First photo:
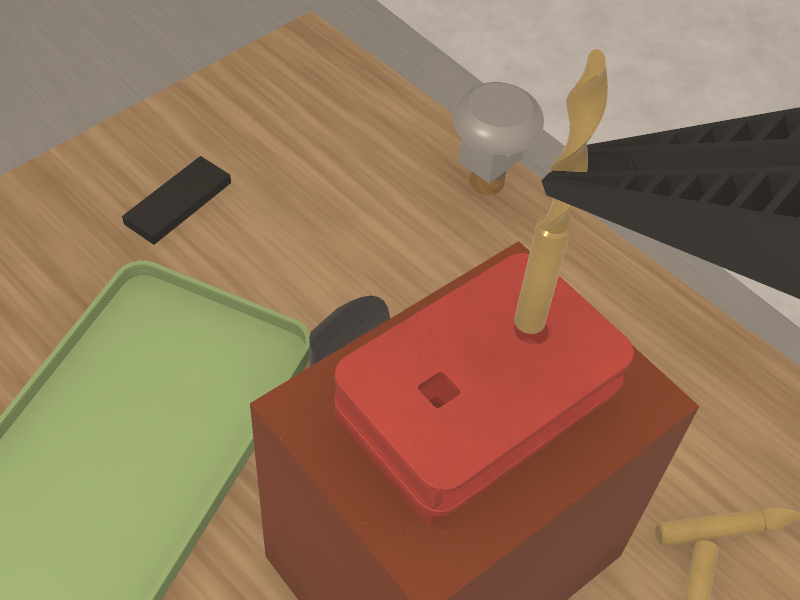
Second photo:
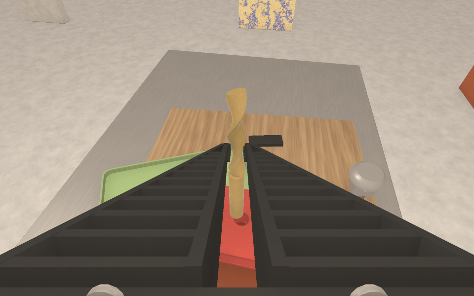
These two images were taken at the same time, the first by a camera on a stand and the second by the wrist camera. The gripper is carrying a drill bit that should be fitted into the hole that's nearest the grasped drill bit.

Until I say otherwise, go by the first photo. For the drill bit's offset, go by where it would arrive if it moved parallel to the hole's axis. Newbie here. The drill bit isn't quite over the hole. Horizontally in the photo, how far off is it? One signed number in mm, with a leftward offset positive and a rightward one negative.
+1.6 mm
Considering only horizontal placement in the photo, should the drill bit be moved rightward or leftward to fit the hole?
It should be moved rightward.
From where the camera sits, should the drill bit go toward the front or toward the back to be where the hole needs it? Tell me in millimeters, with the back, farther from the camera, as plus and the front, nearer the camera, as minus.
+3.9 mm
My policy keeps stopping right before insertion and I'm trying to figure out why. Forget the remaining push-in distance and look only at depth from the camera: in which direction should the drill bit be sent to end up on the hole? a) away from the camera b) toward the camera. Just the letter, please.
a
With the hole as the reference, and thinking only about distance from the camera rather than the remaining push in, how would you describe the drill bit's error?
Closer to the camera than the target
